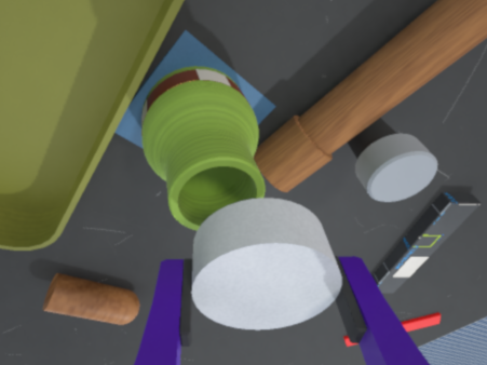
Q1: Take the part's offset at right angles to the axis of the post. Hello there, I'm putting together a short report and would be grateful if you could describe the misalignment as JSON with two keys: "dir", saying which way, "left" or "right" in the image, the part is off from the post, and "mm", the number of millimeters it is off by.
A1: {"dir": "right", "mm": 6.8}
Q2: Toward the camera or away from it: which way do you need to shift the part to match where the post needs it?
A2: Toward
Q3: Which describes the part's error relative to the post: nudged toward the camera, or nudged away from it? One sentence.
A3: It's nudged away from the camera.
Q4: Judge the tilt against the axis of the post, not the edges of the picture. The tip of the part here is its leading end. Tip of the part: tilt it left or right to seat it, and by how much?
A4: Left by 8°
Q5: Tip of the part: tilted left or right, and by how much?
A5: Right by 8°
